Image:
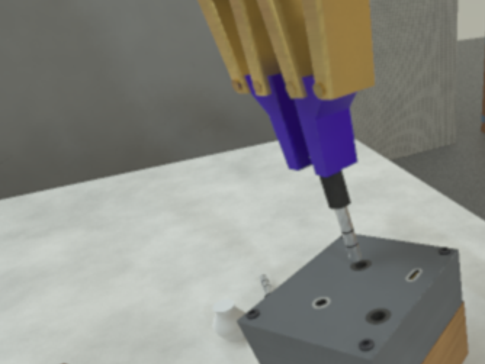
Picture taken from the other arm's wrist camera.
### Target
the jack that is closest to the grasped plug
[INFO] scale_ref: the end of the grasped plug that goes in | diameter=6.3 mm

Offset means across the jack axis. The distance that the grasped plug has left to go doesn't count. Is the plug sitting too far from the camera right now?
Yes
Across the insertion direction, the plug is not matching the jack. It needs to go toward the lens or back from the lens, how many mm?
Toward the lens, 2.3 mm.
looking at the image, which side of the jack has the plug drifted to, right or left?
left
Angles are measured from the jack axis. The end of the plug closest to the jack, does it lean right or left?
It leans right.
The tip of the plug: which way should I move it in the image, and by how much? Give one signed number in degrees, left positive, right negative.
2°
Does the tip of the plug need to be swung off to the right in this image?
No.
